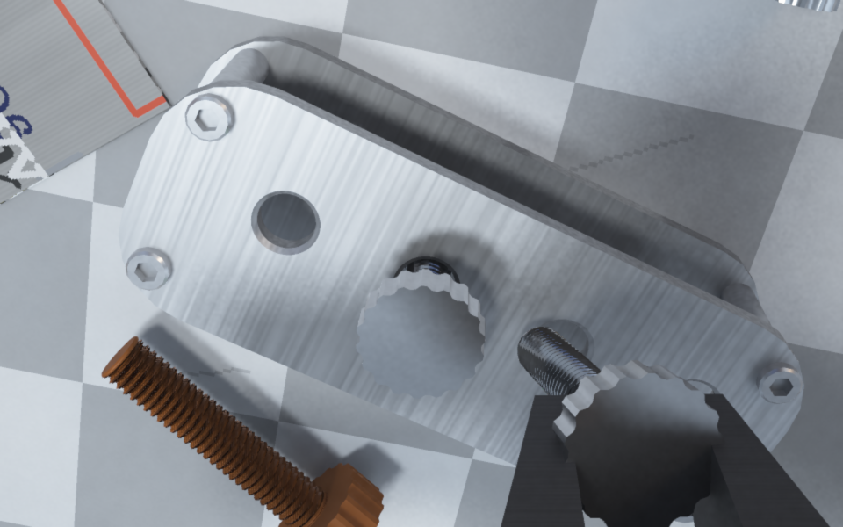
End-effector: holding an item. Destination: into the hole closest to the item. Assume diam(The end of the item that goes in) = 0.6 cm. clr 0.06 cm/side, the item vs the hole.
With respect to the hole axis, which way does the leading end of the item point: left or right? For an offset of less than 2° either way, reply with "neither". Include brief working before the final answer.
Leading end at (539, 349)
30 mm back along its center line: (621, 431)
If it were straight, that would be at (557, 512)
The difference has a component of 73.7 px right
At about 10.9 px/mm, that's 73.7 / 10.9 = 6.8 mm
Its back end leans asin(6.8 / 30) = 13° that way, so its leading end points left
Final answer: Left
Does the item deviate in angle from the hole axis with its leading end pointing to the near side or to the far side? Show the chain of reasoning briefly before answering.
Leading end at (539, 349)
30 mm back along its center line: (621, 431)
If it were straight, that would be at (557, 512)
The difference has a component of 63.2 px to the near side
At about 8.75 px/mm, that's 63.2 / 8.75 = 7.2 mm
Its back end leans asin(7.2 / 30) = 14° that way, so its leading end points to the far side
Final answer: Far side
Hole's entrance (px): (560, 348)
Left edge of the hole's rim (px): (532, 351)
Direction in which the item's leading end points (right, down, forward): [-0.13, -0.16, 0.98]
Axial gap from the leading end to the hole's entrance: 4.5 mm
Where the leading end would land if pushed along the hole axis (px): (538, 331)
